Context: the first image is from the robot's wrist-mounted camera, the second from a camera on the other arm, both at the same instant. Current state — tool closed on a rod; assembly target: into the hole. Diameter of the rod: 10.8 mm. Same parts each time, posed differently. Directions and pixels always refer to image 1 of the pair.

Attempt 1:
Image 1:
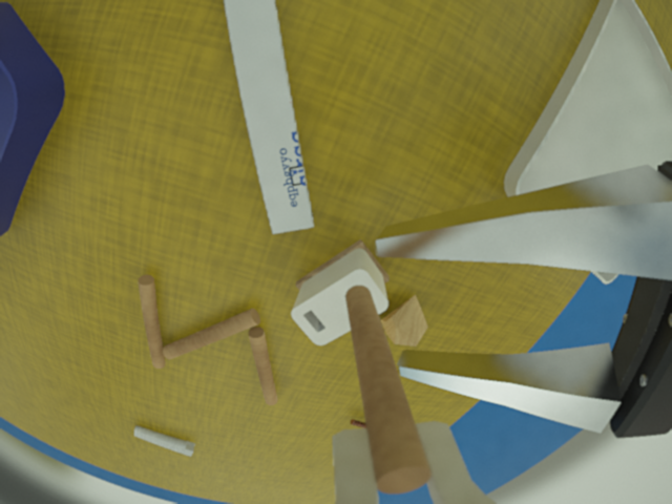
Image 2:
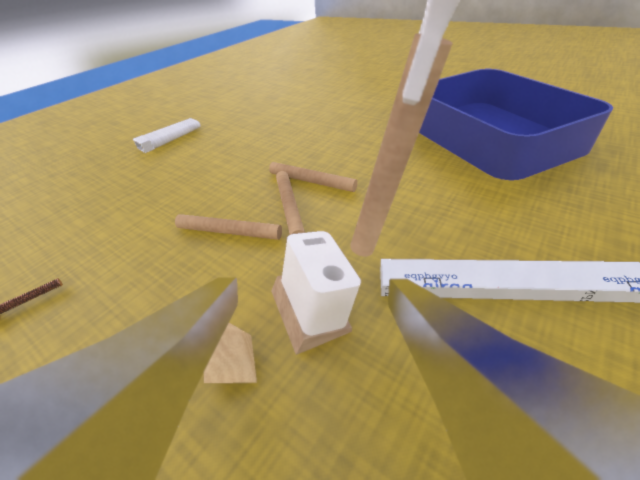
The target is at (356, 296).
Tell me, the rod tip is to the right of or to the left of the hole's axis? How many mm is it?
right, 0.7 mm

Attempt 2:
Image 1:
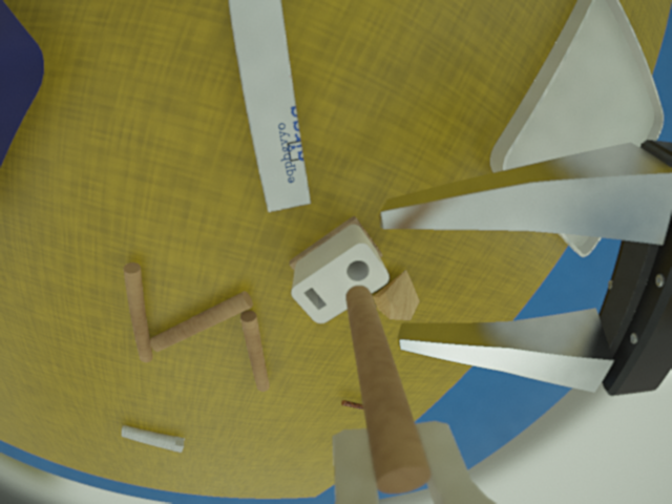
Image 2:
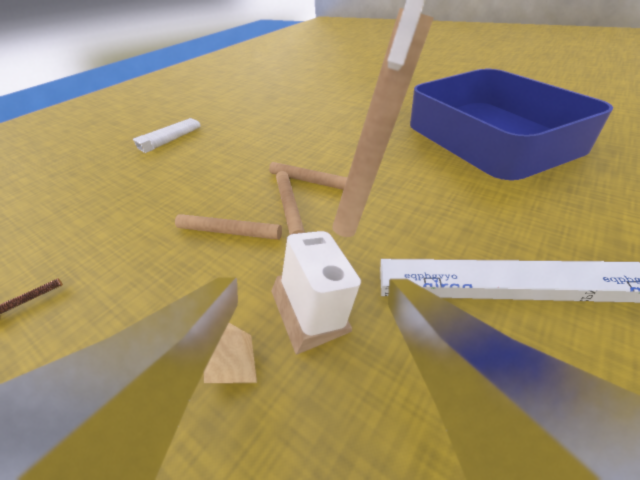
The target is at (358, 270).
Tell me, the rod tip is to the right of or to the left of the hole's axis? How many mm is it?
left, 2.9 mm
